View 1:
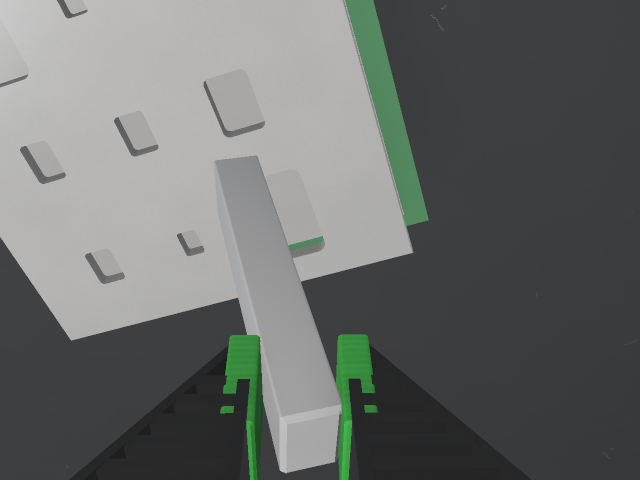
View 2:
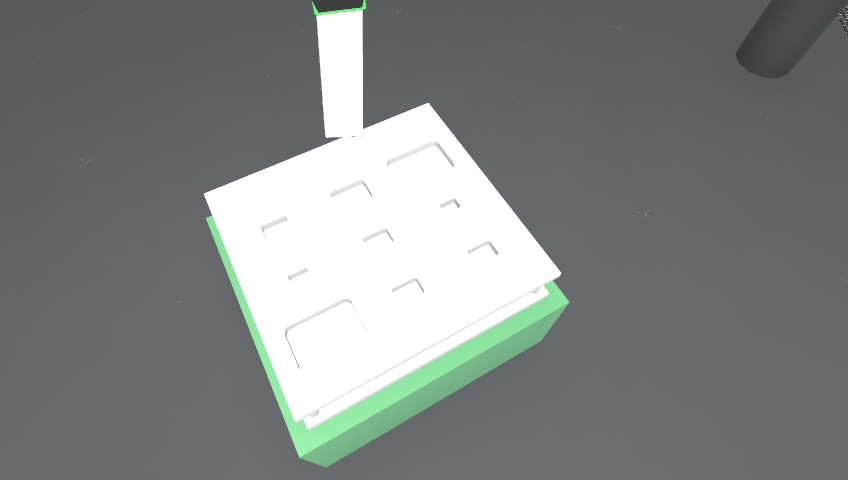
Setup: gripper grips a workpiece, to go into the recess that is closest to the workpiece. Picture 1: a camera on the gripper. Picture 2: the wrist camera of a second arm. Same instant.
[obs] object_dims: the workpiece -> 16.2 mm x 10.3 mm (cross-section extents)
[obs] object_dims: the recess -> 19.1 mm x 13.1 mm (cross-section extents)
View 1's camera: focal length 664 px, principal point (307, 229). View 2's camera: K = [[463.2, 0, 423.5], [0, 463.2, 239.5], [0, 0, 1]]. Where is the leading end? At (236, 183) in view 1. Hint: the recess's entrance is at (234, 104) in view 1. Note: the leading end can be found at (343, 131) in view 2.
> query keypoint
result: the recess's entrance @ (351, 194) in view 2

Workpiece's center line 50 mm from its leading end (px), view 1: (282, 343)
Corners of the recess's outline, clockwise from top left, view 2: (329, 192), (362, 178), (373, 196), (339, 211)
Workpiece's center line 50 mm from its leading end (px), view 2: (339, 14)
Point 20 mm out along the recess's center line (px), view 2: (345, 170)
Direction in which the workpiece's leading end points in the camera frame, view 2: [-0.09, 0.70, 0.71]
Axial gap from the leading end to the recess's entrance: 42.4 mm
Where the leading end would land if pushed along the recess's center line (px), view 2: (355, 188)
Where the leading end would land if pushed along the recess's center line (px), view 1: (247, 112)
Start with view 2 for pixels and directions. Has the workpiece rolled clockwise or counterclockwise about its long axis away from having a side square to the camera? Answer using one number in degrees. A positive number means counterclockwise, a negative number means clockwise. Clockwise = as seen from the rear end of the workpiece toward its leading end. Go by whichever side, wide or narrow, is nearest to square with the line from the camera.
4
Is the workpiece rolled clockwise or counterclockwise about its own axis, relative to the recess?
Clockwise
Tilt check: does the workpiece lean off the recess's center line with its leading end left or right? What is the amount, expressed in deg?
Left, 9°
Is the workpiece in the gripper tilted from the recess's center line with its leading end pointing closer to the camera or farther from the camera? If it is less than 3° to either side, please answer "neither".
Closer
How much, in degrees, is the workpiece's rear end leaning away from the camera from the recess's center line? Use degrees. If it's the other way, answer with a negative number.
13
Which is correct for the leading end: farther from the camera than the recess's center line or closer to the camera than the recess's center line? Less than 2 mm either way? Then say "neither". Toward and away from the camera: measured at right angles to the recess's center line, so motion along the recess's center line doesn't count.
Farther
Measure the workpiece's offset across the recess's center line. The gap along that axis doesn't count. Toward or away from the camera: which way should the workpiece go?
Toward the camera
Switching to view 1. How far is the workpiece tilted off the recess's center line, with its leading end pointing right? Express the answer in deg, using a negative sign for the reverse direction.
-15
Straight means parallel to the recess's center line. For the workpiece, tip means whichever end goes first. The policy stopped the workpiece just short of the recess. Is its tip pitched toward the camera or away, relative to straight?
Its tip is pitched toward the camera.
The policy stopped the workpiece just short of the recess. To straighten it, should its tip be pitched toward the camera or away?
Its tip should be pitched away from the camera.
